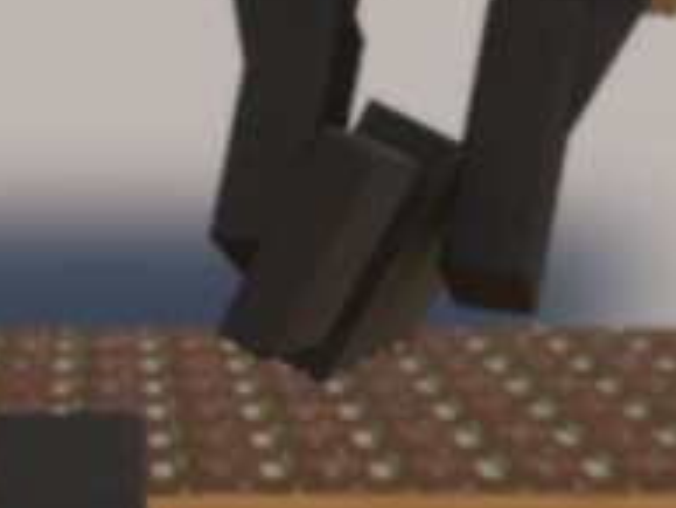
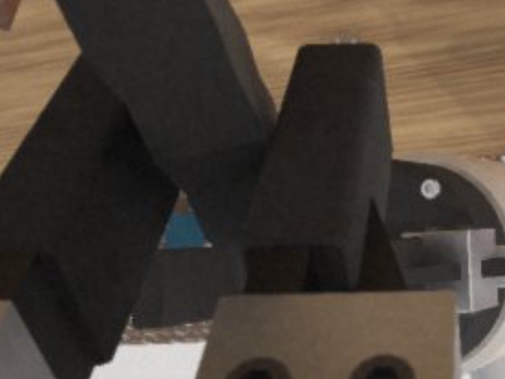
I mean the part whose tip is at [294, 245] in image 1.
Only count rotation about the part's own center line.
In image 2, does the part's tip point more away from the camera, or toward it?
away

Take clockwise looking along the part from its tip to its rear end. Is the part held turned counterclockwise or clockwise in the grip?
clockwise

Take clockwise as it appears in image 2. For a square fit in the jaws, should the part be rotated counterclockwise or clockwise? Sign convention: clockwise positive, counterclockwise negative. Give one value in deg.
21.4
